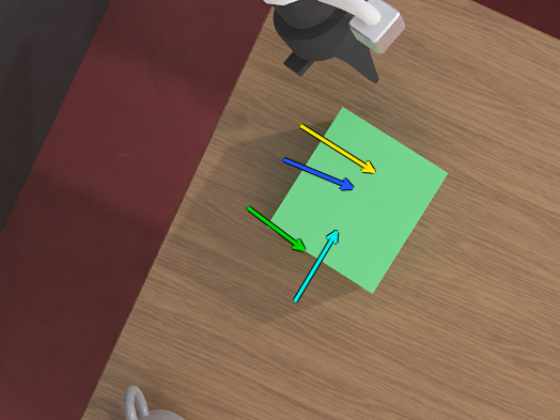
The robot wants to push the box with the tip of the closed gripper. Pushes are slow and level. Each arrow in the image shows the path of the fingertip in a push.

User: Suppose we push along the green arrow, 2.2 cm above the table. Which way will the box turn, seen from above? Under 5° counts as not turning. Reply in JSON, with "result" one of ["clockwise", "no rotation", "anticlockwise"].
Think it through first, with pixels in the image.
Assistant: The push goes from (248, 208) to (302, 248).
In the image, it goes mostly right.
The center of mass is at (354, 201).
The push's line passes below the center of mass.
Pushing right, below the center of mass, turns it counterclockwise.
Answer: {"result": "anticlockwise"}
